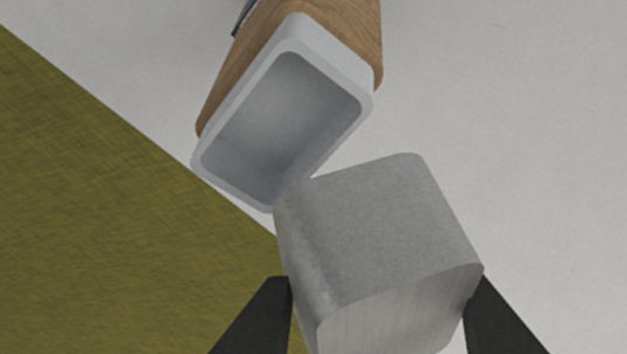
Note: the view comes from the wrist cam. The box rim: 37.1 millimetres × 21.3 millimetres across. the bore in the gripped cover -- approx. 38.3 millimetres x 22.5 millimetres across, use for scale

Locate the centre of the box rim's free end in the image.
(278, 136)

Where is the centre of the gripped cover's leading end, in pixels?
(349, 235)

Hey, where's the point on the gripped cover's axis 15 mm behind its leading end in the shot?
(379, 302)

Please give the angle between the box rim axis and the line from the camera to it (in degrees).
32

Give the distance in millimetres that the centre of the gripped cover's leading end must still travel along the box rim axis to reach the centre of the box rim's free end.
15.8 mm

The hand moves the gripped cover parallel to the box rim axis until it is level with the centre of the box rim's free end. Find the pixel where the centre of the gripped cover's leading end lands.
(351, 186)

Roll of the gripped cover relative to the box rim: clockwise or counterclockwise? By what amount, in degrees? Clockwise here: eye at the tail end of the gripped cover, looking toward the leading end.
41° counterclockwise

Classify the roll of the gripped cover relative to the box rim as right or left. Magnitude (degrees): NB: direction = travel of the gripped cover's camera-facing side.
41° left

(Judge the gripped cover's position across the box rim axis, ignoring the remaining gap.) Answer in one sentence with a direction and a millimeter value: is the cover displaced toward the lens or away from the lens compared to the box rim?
It is displaced 9.6 mm away from the lens.

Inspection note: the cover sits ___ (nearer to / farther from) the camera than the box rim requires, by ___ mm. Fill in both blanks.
Farther from, 9.6 mm

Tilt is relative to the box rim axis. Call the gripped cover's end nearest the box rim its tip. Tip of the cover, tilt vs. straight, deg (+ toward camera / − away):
15°

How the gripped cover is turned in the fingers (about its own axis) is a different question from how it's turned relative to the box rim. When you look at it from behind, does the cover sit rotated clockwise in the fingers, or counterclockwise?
clockwise

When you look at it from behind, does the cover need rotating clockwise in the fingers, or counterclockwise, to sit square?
counterclockwise

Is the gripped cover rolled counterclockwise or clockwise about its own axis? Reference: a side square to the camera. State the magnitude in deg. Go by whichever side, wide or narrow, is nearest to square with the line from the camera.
13° clockwise

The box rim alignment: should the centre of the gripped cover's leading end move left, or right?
Left

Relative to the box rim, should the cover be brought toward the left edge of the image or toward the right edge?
It should be brought toward the left edge.
